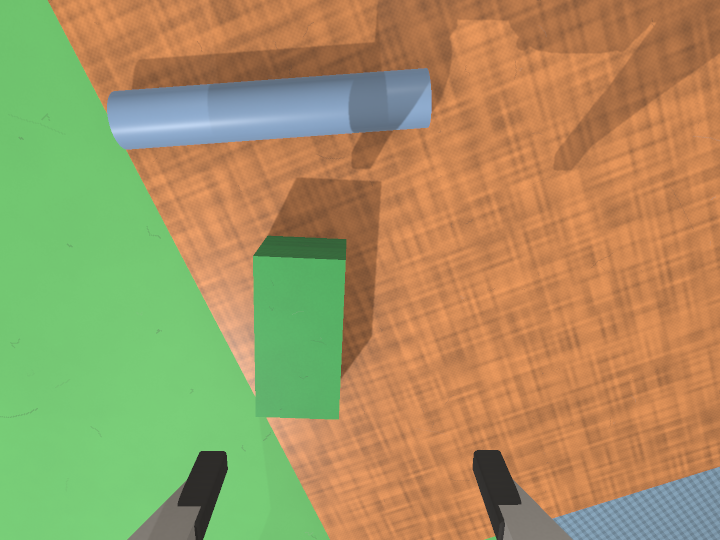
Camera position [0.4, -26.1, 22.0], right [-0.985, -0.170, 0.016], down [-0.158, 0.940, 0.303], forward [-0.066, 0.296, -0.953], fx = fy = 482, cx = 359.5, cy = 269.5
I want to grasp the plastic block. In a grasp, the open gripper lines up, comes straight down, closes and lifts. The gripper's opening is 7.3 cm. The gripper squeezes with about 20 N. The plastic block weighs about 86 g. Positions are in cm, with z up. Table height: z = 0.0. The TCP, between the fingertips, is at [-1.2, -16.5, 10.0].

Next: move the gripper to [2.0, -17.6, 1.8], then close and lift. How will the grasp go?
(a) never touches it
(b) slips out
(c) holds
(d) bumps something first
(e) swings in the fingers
c
